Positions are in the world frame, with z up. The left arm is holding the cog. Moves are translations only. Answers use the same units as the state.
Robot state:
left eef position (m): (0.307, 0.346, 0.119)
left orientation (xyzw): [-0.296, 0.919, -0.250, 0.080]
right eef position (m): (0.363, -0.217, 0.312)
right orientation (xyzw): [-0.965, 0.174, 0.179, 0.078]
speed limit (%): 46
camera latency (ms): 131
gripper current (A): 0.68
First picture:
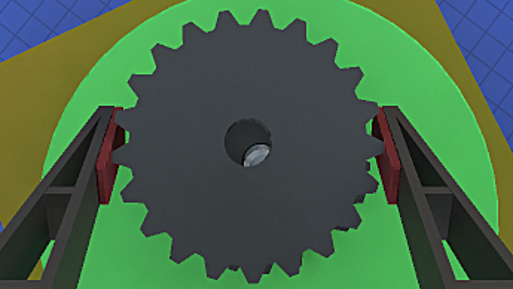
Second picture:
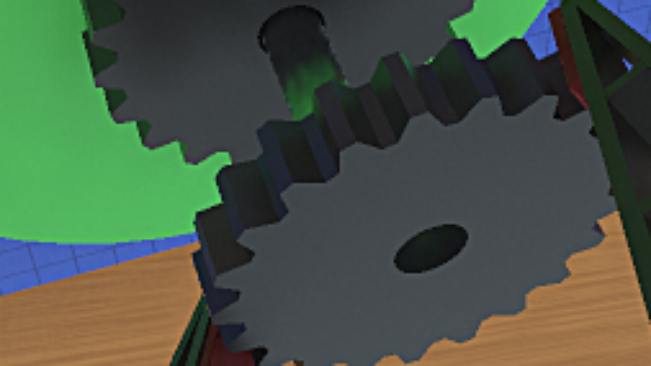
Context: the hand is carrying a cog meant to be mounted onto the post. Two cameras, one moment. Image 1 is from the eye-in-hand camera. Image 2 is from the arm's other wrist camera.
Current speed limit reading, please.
46%
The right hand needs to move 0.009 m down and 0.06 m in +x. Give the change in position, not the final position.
(0.060, 0.000, -0.009)
